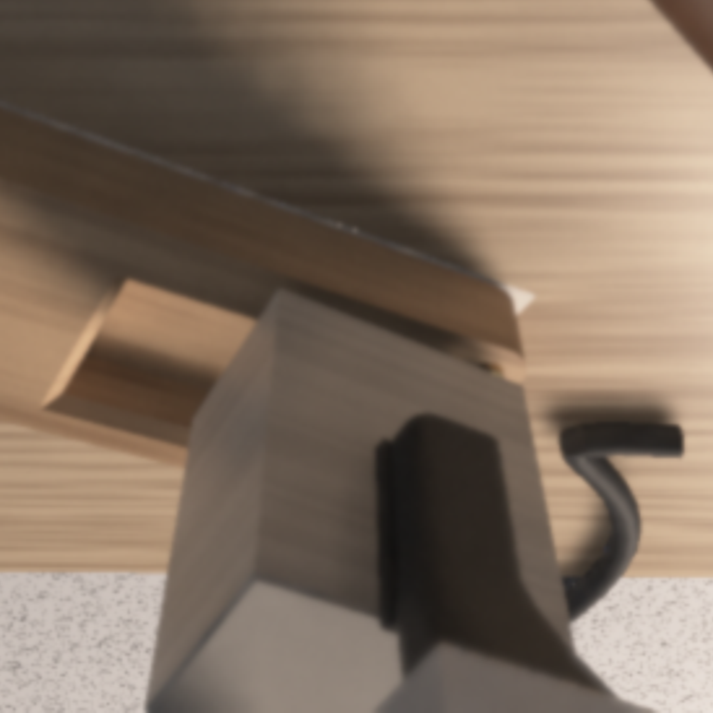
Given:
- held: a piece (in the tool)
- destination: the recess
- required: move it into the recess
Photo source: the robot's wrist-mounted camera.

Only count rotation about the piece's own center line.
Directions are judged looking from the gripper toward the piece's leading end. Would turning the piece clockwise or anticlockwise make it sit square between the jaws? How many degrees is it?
0 degrees
